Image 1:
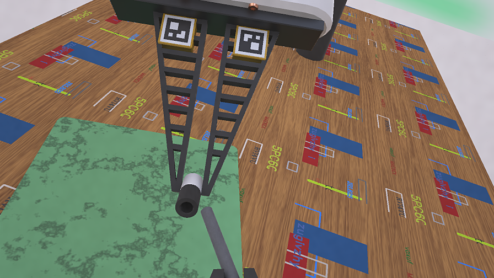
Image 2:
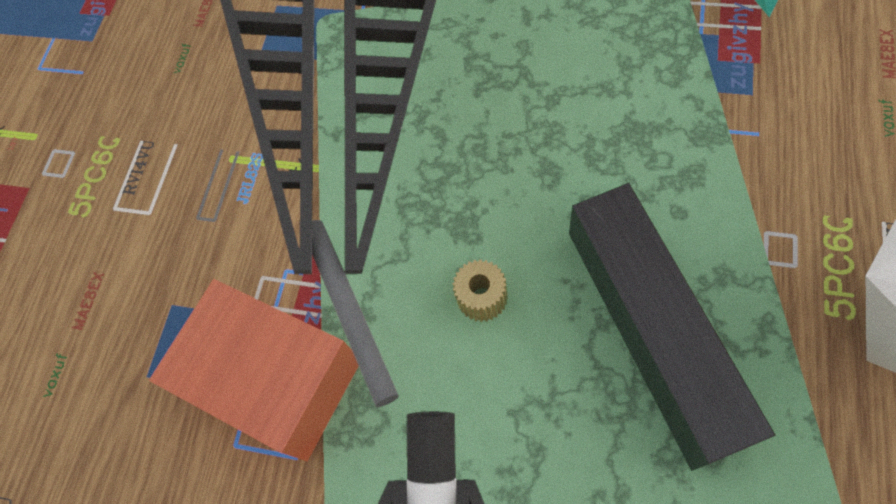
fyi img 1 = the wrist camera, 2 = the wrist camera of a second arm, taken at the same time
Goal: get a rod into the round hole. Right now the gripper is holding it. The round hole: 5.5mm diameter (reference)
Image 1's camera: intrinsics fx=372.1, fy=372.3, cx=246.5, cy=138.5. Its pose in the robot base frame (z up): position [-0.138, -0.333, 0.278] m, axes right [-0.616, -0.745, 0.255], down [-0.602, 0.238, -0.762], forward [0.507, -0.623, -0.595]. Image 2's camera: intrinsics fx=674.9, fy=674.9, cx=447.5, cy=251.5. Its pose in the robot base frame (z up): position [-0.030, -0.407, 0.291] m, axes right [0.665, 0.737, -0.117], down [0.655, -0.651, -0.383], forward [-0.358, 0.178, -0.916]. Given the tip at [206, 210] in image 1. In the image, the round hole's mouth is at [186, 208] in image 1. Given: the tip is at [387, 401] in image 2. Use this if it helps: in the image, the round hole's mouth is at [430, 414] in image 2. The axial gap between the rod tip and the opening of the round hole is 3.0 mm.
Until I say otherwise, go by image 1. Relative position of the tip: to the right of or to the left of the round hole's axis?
right
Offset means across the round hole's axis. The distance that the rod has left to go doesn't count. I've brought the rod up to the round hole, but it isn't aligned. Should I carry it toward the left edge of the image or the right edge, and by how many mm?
The left edge, 8.4 mm
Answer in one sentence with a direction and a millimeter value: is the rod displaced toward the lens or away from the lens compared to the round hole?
It is displaced 2.4 mm toward the lens.
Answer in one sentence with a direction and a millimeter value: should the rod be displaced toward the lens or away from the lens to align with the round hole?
It should be displaced 2.4 mm away from the lens.
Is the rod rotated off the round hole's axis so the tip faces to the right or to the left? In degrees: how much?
left, 26 degrees
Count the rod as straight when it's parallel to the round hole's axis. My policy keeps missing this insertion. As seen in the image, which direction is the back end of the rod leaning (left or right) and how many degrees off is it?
Right, 26 degrees
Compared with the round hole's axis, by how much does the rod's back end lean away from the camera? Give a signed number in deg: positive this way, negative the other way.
19
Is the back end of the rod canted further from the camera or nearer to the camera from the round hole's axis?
further
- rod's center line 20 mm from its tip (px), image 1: [221, 251]
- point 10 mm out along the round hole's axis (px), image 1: [183, 221]
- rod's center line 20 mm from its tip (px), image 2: [350, 315]
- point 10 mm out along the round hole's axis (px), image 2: [429, 364]
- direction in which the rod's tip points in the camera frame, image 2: [0.42, 0.81, -0.41]
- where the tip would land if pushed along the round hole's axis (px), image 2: [387, 416]
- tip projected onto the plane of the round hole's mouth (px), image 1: [206, 206]
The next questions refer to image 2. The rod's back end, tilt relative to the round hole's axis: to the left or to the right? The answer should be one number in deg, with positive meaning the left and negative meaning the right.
23
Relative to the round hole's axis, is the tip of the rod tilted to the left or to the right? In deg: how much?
right, 23 degrees
